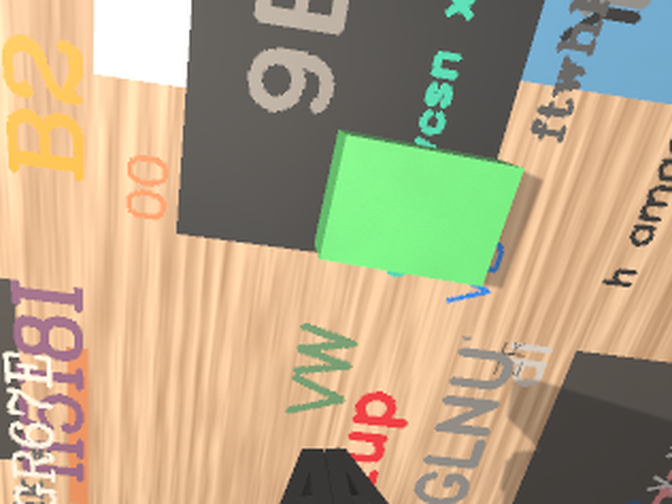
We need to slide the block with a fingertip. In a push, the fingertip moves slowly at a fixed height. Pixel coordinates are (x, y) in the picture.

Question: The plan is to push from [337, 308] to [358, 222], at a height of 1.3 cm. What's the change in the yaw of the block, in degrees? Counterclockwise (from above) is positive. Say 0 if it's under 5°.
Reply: -27
